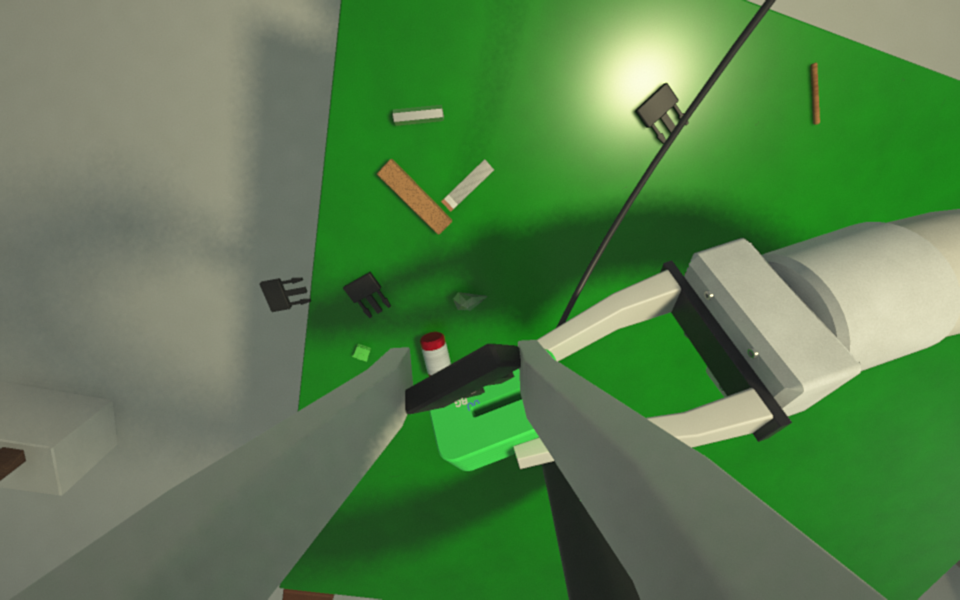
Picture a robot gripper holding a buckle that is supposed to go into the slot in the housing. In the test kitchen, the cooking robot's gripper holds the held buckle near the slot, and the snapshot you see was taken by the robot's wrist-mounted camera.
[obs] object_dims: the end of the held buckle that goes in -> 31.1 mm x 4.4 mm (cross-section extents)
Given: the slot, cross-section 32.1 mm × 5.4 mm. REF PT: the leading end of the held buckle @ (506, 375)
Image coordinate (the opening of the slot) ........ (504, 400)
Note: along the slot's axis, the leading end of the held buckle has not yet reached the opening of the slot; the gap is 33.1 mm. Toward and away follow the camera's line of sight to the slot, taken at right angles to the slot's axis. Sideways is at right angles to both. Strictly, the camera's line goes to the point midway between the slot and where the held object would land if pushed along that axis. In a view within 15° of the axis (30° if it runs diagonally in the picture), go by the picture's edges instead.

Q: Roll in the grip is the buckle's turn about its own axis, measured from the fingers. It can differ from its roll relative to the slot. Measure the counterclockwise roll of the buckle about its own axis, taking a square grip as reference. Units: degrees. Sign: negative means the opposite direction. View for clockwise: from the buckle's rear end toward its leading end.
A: 22
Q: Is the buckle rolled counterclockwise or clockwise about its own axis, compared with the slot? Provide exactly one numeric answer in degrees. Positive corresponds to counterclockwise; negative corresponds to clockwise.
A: 1
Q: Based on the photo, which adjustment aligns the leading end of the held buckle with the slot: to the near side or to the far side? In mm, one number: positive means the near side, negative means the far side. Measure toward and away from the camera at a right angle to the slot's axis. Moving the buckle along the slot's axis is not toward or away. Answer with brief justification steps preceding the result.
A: Leading end at (506, 375), slot at (504, 400)
Gap along the axis ≈ 33.1 mm
Pushed straight in, it lands at (521, 402)
Its miss has a component of 10.7 px to the near side
Scale that way ≈ 2.12 px/mm
Offset = 10.7 / 2.12 = 5.0 mm
So: -5.0
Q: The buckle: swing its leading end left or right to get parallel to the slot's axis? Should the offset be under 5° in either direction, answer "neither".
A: Left
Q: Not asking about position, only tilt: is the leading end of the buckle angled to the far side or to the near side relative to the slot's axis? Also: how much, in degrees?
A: Far side, 14°
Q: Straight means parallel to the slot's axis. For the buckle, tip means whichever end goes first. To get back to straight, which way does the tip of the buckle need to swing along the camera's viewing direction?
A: Toward the camera
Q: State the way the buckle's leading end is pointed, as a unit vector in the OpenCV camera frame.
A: [0.43, 0.12, 0.90]
